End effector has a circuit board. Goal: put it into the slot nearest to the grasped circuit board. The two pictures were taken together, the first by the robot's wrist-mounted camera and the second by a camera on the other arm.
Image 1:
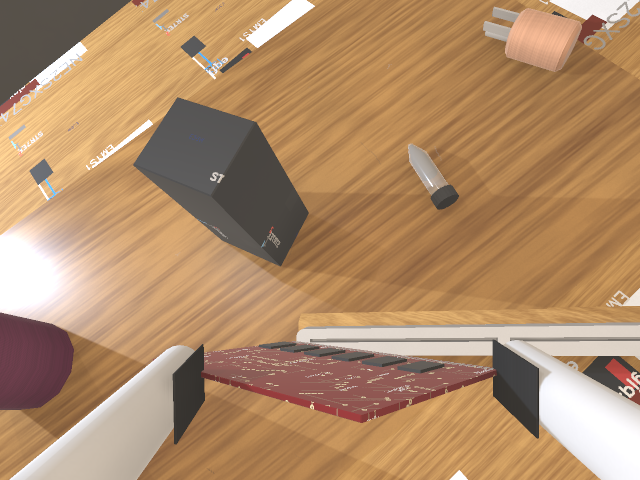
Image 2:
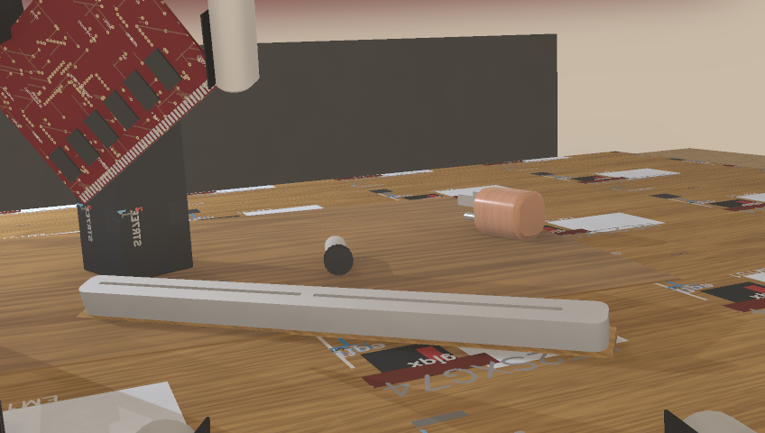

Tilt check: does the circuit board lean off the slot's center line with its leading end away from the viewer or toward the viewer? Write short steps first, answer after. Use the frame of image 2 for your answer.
If it were straight, the circuit board would be seen about 72° from end-on
It's seen about 95° from end-on
Its back end leans 95 - 72 = 23° away from the viewer, so its leading end points toward the viewer
Answer: Toward
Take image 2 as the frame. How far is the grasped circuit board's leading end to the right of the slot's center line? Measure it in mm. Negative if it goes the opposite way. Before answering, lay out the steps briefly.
Leading end at (149, 146), slot at (195, 288)
Gap along the axis ≈ 61.9 mm
Pushed straight in, it lands at (187, 282)
Its miss has a component of 6.2 px to the left
Scale that way ≈ 2.46 px/mm
Offset = 6.2 / 2.46 = 2.5 mm
Answer: -2.5
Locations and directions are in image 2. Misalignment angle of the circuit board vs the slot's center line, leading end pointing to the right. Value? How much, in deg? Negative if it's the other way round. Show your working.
Leading end at (149, 146)
50 mm back along its center line: (62, 42)
If it were straight, that would be at (113, 18)
The difference has a component of 57.6 px to the left
At about 2.81 px/mm, that's 57.6 / 2.81 = 20.5 mm
Its back end leans asin(20.5 / 50) = 24° that way, so its leading end points to the right
Answer: +24
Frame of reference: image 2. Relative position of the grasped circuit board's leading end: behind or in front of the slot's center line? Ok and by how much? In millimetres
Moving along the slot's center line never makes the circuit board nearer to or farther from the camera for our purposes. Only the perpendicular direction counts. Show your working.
Leading end at (149, 146), slot at (195, 288)
Gap along the axis ≈ 61.9 mm
Pushed straight in, it lands at (187, 282)
Its miss has a component of 7.3 px away from the viewer
Scale that way ≈ 1.11 px/mm
Offset = 7.3 / 1.11 = 6.6 mm
Answer: Behind, 6.6 mm
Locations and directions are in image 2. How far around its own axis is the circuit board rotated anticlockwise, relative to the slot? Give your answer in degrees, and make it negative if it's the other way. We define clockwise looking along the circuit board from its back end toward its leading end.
-1
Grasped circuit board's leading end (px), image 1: (377, 354)
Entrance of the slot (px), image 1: (399, 340)
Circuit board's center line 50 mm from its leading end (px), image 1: (277, 372)
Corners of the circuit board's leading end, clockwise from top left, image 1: (298, 341), (493, 367), (493, 372), (298, 344)
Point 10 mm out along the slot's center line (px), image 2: (189, 267)
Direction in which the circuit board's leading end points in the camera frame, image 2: [0.61, 0.77, 0.16]
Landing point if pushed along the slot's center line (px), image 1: (387, 333)
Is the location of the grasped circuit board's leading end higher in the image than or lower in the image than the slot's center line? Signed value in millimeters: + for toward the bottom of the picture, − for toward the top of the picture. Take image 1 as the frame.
-3.5
